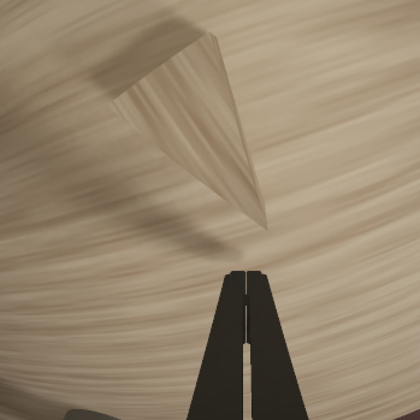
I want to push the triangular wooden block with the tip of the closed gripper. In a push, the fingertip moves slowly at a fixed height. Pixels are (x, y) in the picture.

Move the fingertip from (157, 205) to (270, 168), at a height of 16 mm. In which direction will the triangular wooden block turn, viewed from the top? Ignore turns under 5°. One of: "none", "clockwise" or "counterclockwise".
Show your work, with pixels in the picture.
In the picture, it goes mostly right.
The center of mass is at (199, 120).
The push's line passes below the center of mass.
Pushing right, below the center of mass, turns it counterclockwise.
Answer: counterclockwise
